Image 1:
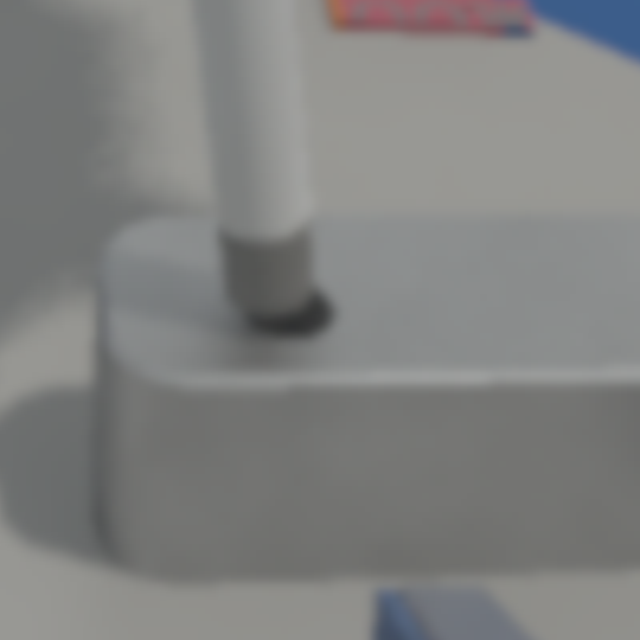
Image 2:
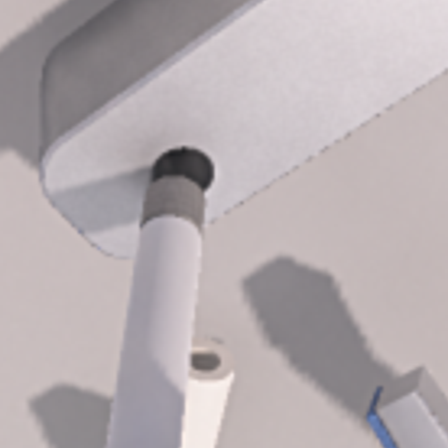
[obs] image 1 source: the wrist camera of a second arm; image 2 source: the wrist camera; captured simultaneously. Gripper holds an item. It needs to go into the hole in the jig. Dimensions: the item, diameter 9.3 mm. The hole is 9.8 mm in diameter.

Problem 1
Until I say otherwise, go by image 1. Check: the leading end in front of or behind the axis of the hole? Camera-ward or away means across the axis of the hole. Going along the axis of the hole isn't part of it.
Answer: In front

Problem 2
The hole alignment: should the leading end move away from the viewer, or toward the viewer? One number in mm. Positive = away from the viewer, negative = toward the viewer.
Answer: 1.3

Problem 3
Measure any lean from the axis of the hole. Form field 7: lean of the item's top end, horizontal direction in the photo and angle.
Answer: Left, 9°

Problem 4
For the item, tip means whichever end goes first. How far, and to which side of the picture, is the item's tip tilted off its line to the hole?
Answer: 9° to the right
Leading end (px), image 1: (270, 293)
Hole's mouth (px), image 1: (288, 309)
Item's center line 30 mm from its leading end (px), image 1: (246, 42)
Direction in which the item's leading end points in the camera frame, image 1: [0.15, 0.73, 0.67]
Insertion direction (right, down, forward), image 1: [0.00, 0.71, 0.70]
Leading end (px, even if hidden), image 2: (175, 196)
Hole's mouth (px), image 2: (182, 174)
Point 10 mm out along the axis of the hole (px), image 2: (187, 212)
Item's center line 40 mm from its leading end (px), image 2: (151, 387)
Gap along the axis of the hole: 2.9 mm
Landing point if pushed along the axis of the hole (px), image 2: (174, 186)
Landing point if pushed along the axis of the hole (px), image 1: (268, 315)
